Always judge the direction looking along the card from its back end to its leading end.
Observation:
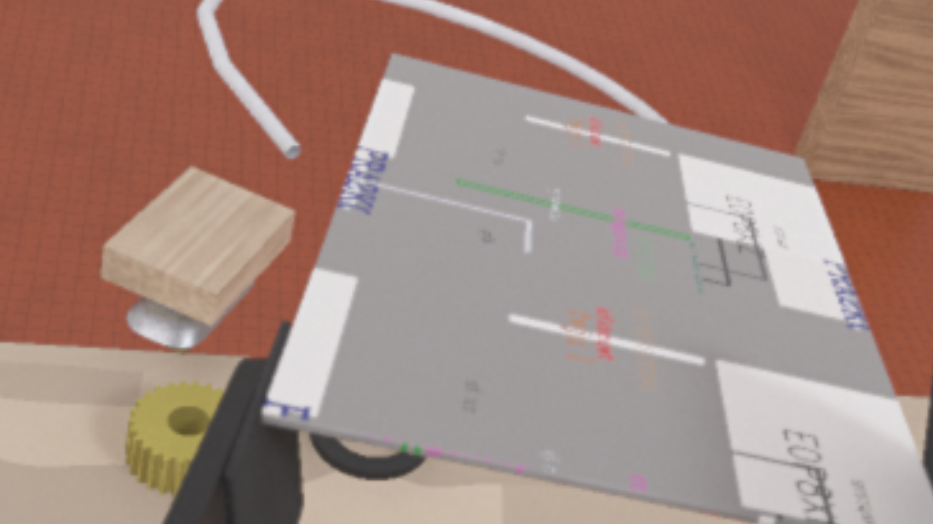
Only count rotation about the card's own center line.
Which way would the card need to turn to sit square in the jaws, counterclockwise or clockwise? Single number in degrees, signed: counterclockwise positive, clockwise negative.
14
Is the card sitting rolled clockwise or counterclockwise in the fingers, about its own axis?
clockwise
